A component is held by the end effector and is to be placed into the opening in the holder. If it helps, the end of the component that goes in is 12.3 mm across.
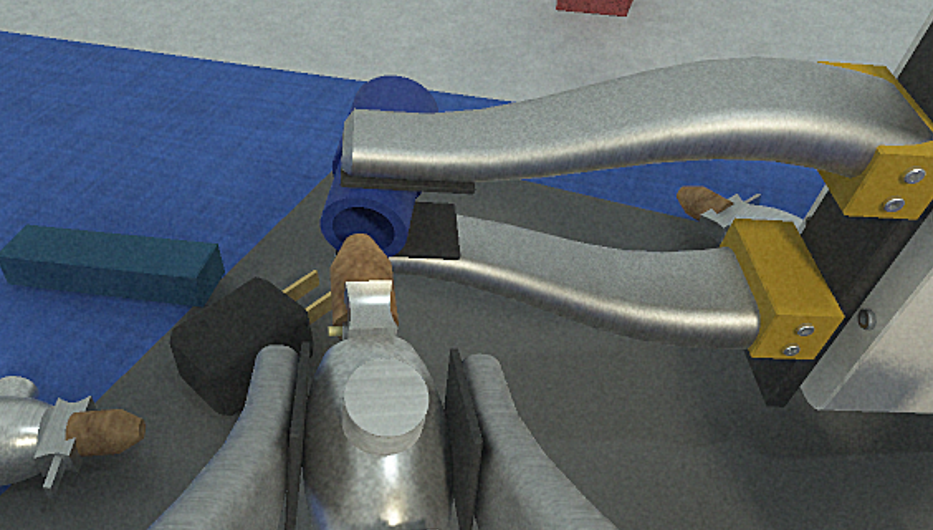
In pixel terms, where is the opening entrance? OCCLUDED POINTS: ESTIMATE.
[363, 230]
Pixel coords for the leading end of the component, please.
[358, 242]
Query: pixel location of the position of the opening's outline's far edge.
[357, 250]
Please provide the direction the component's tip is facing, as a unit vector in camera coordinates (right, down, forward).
[-0.12, -0.72, 0.68]
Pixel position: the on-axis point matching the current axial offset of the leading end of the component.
[357, 251]
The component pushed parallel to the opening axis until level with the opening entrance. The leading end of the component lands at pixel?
[364, 221]
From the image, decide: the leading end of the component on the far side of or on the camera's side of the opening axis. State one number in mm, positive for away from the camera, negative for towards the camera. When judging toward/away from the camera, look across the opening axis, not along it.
-2.7
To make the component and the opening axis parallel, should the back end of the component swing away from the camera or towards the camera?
towards
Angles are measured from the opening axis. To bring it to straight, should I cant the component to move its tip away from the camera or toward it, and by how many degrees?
Tip away from the camera, 3.5°
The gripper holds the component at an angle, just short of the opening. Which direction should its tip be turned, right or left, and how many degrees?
Right, 16.3 degrees
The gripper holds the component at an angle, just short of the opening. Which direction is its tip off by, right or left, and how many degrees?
Left, 16.3 degrees
